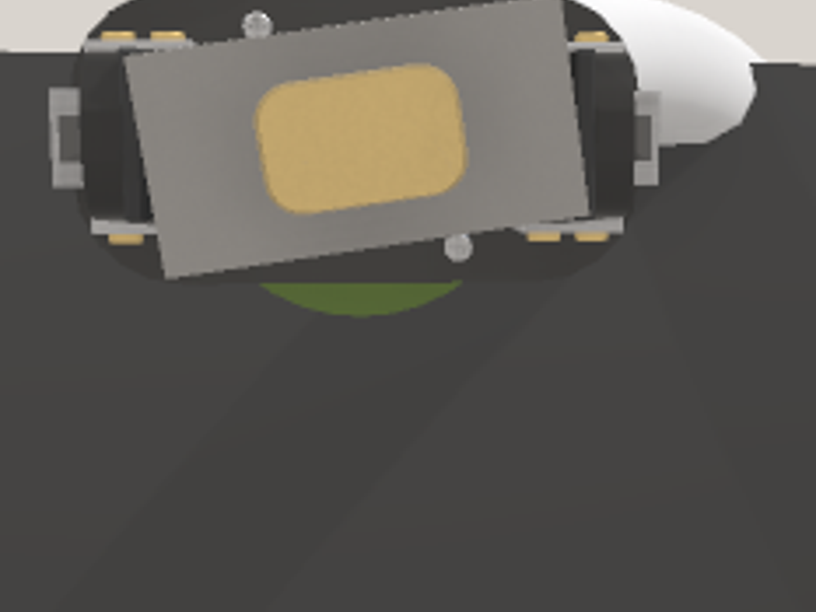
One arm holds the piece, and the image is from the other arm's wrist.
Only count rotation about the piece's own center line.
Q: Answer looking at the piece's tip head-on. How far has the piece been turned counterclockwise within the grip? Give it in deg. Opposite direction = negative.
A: 8.2
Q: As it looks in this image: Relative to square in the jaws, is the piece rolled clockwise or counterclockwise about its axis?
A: Counterclockwise
